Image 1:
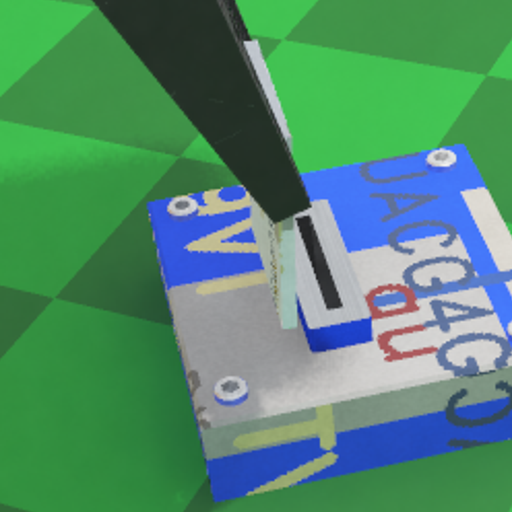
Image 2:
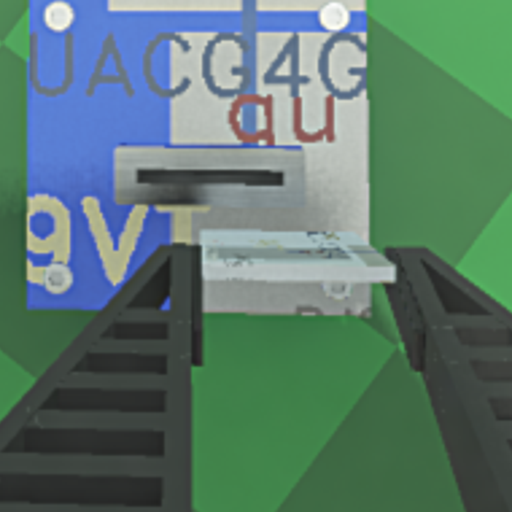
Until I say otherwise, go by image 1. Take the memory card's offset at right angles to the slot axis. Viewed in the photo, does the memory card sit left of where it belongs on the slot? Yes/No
Yes
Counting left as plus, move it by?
-6.9 mm
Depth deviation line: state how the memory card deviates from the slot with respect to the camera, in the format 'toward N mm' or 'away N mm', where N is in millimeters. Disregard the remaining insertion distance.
toward 11.5 mm
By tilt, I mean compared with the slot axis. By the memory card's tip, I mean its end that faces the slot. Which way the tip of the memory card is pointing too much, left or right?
It points too much to the left.
